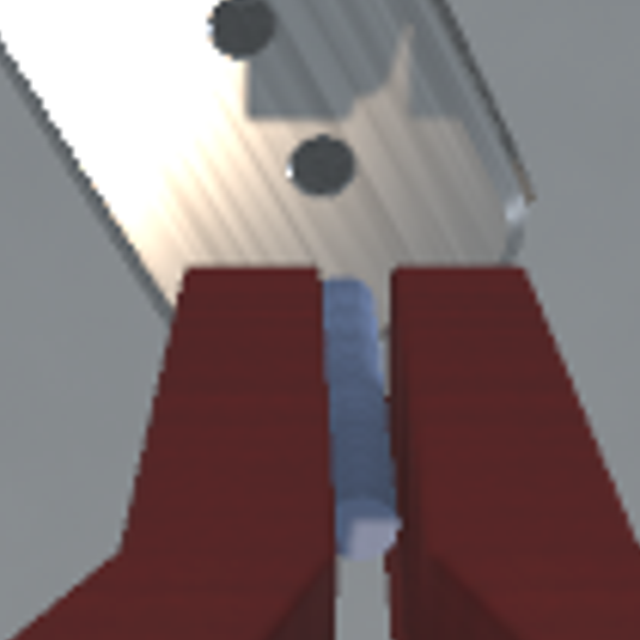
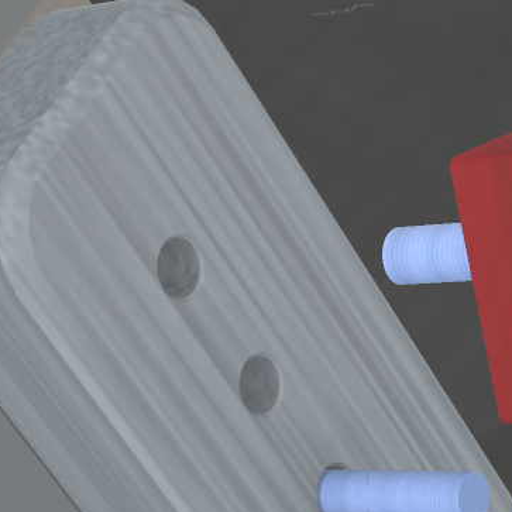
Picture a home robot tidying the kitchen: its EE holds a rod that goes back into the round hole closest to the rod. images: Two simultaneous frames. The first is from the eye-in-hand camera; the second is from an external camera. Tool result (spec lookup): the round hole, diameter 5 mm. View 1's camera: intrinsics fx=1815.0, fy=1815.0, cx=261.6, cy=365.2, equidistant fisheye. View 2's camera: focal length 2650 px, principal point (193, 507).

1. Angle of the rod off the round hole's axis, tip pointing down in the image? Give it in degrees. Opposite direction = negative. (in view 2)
0

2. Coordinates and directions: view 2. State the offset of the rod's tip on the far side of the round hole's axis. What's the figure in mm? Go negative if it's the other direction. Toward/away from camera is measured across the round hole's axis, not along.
0.0
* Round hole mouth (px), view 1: (322, 167)
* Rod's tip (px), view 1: (343, 303)
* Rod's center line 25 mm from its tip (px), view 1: (360, 514)
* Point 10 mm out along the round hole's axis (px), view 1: (330, 222)
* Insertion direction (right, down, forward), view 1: [-0.03, -0.51, 0.86]
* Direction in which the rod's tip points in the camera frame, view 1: [0.00, -0.51, 0.86]
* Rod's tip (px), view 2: (399, 256)
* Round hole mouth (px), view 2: (181, 267)
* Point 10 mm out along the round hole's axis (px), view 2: (272, 262)
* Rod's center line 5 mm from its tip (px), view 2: (453, 252)
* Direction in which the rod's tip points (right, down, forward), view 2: [-0.74, -0.01, 0.67]
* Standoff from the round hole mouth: 22.9 mm
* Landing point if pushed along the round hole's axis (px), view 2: (181, 268)
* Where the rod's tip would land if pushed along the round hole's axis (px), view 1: (322, 166)

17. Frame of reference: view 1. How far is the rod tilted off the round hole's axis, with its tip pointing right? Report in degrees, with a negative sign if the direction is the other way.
+2

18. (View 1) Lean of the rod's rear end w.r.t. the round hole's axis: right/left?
Left
